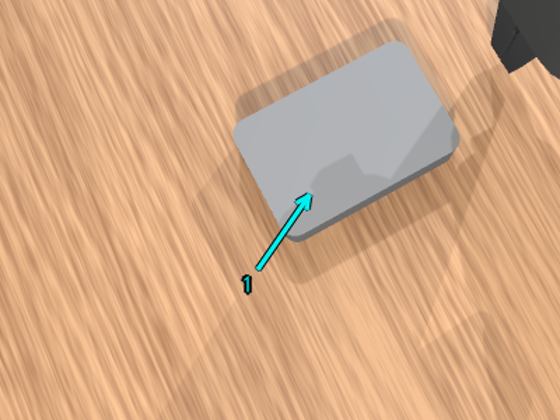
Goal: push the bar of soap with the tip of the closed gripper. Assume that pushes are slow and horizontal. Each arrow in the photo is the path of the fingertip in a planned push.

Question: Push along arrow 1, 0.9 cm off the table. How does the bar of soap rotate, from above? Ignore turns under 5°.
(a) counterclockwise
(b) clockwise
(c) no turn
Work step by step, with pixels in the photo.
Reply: The push goes from (258, 268) to (308, 196).
In the photo, it goes mostly up.
The center of mass is at (345, 141).
The push's line passes through the center of mass.
Pushing up, through the center of mass, slides it with almost no turn.
Answer: c
